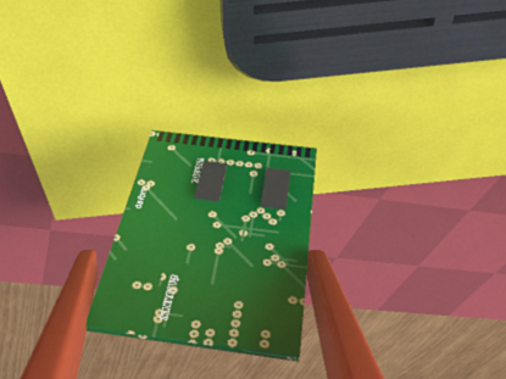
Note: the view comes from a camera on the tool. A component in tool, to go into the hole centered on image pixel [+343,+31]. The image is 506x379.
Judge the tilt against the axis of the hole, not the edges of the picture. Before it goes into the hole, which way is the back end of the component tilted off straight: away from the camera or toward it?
The back end is tilted 10° toward the camera.

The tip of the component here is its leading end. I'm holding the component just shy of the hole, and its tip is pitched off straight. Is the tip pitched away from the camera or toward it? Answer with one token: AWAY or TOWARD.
AWAY

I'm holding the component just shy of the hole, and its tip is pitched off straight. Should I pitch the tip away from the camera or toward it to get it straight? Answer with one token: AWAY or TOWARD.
TOWARD

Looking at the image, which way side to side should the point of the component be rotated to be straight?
Left

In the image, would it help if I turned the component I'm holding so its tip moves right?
No

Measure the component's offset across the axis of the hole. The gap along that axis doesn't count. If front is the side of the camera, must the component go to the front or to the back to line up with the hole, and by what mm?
To the front, 15 mm.

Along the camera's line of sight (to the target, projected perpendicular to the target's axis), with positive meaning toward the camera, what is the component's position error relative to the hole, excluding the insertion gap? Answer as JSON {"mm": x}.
{"mm": -15}

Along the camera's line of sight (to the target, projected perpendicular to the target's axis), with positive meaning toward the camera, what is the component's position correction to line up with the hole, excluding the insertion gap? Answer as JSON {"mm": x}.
{"mm": 15}

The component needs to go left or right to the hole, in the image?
Right

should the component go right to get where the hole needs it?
yes

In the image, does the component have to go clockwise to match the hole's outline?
No.

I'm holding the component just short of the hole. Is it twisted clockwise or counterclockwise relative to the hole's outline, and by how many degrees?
Clockwise, 4 degrees.

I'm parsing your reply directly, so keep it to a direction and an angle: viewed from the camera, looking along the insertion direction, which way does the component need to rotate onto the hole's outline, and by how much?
counterclockwise 4°
